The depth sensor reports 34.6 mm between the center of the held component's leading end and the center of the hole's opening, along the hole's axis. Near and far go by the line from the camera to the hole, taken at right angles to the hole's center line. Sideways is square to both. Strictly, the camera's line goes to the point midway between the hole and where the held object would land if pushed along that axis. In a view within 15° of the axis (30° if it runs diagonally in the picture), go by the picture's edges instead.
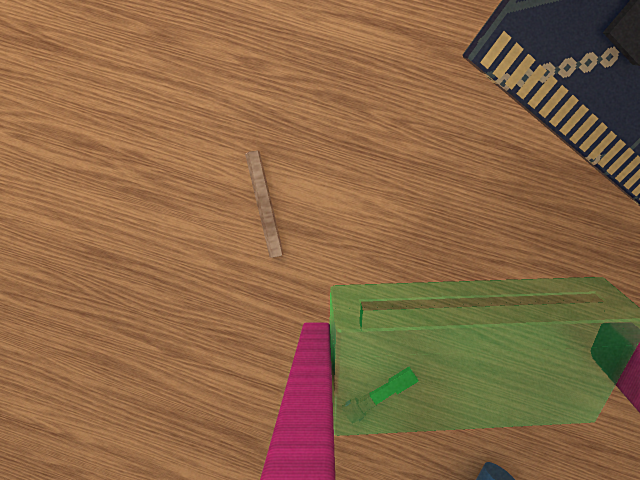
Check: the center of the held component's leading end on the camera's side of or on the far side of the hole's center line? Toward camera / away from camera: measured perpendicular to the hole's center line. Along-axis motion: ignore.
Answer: camera's side

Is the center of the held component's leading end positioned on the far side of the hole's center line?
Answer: no

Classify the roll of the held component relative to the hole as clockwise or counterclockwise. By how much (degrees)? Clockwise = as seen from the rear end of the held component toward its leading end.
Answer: counterclockwise, 4°

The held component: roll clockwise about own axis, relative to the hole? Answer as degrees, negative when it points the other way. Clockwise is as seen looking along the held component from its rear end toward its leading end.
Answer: -4

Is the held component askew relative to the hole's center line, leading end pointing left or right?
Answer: left

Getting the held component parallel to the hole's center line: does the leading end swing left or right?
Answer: right

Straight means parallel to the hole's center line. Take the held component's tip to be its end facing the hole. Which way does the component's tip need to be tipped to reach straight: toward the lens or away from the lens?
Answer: Away from the lens, by 22°.

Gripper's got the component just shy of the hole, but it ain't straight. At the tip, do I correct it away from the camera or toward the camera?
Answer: Away

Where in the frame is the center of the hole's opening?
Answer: [483, 300]

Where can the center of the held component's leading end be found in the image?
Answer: [597, 169]

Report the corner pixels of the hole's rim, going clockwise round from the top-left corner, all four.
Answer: [360, 300], [595, 292], [605, 301], [363, 309]

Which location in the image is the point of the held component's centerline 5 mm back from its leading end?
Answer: [628, 136]

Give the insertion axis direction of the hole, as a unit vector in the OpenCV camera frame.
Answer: [0.00, 0.87, 0.50]

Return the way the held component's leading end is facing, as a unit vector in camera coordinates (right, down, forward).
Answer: [-0.54, 0.76, 0.36]

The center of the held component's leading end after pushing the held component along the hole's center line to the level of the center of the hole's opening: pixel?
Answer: [527, 357]

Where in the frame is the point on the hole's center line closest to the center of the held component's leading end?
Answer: [526, 137]
